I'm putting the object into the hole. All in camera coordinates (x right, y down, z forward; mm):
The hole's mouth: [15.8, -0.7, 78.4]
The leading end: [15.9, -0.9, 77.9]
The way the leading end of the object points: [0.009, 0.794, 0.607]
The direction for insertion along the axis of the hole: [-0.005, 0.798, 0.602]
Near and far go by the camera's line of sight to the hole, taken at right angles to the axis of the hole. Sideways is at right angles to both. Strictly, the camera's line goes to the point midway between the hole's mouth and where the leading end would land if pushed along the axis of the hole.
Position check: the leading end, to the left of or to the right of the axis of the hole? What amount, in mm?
0 mm
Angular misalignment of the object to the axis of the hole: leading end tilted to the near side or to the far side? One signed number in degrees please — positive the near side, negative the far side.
-1
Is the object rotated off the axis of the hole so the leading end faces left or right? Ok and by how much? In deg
1 degree right
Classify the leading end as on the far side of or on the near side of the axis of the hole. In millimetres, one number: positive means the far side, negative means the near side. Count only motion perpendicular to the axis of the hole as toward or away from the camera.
0
